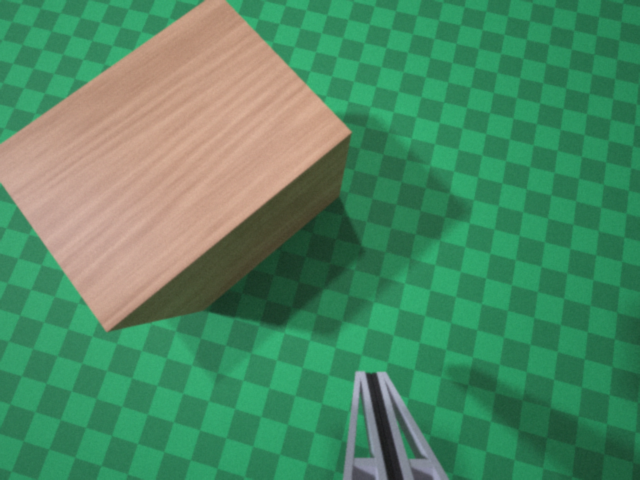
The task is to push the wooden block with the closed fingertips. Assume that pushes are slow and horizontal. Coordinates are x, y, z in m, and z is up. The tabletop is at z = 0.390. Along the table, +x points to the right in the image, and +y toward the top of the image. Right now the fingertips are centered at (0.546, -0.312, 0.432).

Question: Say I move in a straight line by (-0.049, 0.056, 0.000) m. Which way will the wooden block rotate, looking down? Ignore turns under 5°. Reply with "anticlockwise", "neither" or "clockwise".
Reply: neither

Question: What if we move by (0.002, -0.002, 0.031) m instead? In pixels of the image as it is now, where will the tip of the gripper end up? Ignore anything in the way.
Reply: (410, 443)

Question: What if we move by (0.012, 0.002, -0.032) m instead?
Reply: (385, 347)
